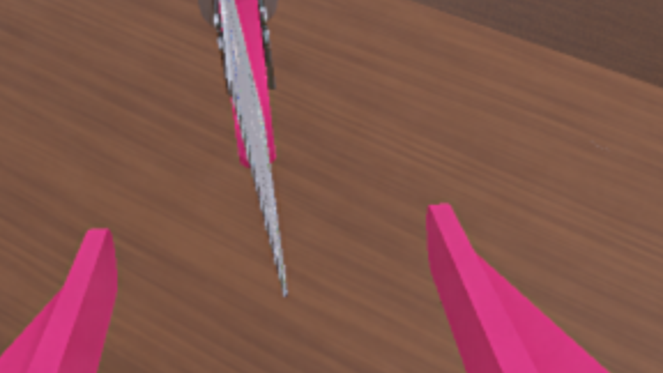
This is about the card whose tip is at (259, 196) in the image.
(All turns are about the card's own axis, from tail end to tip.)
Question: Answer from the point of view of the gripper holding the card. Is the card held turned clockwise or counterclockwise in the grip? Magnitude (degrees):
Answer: Clockwise, 5°
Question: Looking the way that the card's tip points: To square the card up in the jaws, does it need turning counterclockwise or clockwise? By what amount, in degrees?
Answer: Counterclockwise, 5°
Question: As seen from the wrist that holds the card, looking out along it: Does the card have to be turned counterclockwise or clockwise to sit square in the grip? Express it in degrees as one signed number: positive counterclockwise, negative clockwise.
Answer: 5
